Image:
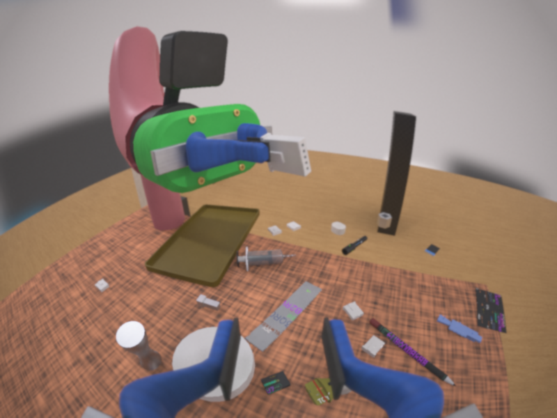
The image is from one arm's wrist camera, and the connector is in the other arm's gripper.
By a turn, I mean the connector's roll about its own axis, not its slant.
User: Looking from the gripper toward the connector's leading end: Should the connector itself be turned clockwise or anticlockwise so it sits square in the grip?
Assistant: anticlockwise
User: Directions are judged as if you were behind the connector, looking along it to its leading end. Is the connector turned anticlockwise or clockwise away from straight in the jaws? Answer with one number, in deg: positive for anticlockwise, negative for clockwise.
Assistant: -15
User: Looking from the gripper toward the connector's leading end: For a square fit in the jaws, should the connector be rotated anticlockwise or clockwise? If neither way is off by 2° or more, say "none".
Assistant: anticlockwise
